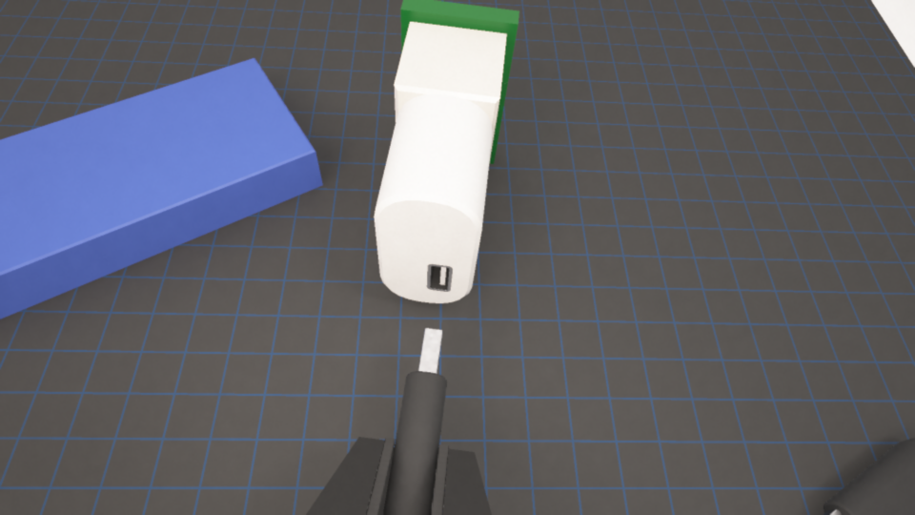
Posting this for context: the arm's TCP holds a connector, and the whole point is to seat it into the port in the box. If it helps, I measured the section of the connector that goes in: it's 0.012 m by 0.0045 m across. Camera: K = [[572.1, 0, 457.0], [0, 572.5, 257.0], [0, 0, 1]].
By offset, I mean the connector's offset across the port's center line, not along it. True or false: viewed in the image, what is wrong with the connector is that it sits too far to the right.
True
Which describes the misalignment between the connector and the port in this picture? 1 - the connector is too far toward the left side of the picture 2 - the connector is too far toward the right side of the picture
2
